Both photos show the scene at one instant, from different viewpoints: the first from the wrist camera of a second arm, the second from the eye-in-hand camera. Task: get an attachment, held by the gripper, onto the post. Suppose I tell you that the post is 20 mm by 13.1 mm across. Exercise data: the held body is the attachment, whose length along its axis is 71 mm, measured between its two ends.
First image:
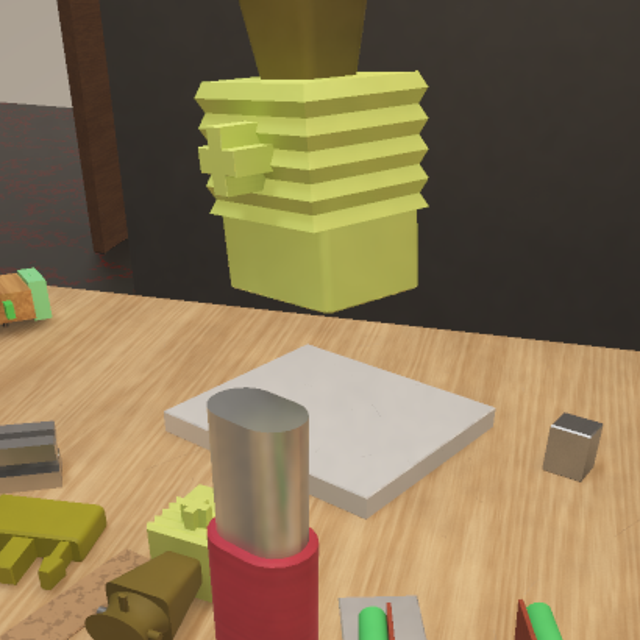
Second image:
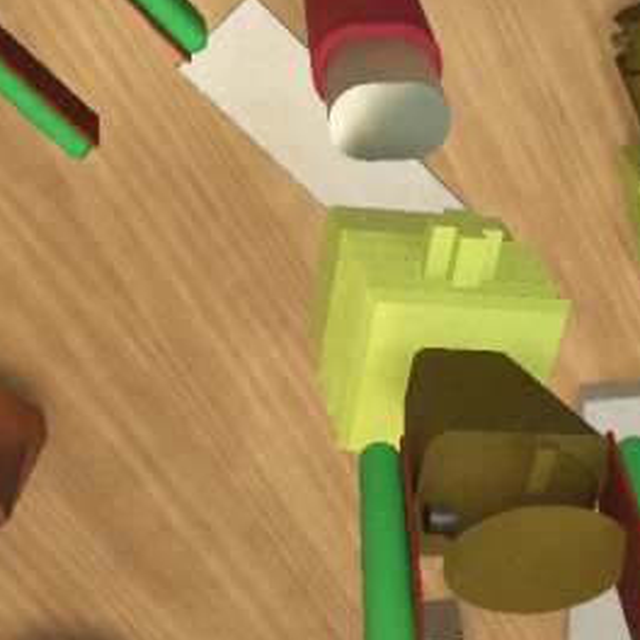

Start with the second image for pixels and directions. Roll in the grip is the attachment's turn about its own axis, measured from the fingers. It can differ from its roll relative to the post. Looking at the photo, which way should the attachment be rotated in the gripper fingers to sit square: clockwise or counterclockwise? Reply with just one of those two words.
counterclockwise
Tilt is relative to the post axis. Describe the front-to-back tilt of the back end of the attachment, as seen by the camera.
Leaning away from the camera
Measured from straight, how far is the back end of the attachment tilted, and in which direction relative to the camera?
2°, away from the camera
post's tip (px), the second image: [390, 122]
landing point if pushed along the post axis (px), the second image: [395, 229]
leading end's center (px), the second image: [404, 274]
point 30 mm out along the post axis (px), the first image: [250, 236]
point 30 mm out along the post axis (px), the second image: [408, 195]
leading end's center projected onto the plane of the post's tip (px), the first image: [322, 374]
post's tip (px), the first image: [257, 409]
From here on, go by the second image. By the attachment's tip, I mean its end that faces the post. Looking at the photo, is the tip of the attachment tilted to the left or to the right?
To the left.
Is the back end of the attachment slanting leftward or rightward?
It slants rightward.
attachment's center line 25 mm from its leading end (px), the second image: [441, 353]
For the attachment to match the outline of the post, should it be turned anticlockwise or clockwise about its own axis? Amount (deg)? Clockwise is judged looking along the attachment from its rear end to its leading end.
anticlockwise, 10°
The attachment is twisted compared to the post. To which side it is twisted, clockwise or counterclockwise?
Clockwise
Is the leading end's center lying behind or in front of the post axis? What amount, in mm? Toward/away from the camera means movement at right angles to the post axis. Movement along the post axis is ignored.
behind, 18.8 mm
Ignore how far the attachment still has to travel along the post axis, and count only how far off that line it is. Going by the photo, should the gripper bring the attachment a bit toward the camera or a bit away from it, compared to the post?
A bit toward the camera, 18.8 mm.
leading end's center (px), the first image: [322, 286]
